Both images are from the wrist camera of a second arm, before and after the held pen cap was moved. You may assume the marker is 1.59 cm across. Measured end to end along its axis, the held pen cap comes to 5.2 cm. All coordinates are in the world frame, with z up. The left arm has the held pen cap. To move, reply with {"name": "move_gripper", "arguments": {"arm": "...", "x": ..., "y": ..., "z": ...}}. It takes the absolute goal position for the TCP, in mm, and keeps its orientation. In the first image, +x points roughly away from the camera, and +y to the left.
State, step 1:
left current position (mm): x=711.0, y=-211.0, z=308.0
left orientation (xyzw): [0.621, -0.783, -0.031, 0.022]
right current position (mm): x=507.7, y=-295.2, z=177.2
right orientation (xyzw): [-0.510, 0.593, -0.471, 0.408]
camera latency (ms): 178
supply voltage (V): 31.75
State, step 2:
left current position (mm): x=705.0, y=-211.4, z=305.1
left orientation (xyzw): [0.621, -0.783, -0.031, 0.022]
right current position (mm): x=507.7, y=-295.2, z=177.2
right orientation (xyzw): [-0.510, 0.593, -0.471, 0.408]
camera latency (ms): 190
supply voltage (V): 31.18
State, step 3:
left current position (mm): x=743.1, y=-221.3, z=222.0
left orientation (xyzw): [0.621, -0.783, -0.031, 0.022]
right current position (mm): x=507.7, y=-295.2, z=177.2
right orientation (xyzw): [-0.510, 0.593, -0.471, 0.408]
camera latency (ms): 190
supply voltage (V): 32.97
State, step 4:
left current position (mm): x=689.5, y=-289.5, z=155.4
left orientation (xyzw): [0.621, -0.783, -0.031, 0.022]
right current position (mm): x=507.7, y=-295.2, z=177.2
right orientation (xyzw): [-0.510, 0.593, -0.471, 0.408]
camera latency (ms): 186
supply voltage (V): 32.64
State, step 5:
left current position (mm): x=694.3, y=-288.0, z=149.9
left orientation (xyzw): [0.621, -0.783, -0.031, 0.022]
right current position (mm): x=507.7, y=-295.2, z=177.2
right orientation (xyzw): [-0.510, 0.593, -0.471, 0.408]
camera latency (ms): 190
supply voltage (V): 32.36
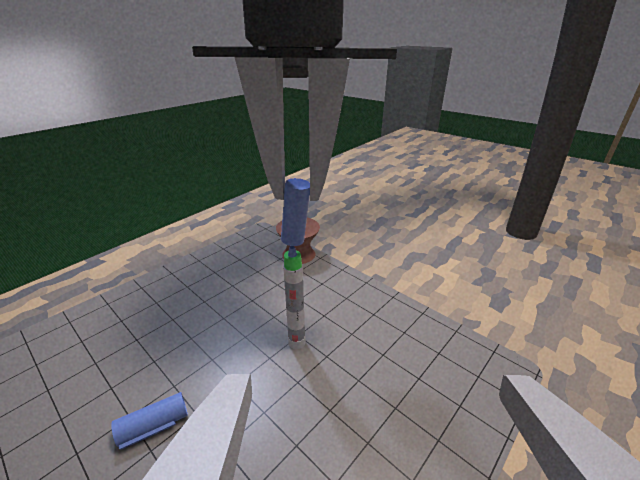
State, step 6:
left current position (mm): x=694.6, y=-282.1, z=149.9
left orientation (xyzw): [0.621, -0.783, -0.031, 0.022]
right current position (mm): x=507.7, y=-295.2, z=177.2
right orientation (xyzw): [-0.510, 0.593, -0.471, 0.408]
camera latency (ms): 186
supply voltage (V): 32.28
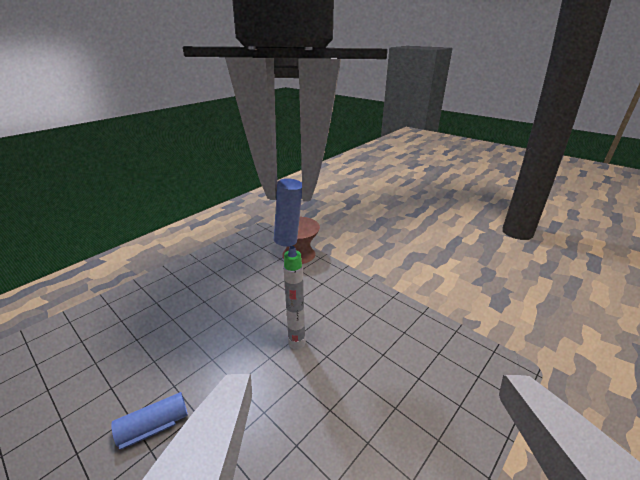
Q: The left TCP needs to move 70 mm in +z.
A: {"name": "move_gripper", "arguments": {"arm": "left", "x": 694.6, "y": -282.1, "z": 219.9}}

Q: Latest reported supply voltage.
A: 32.28 V
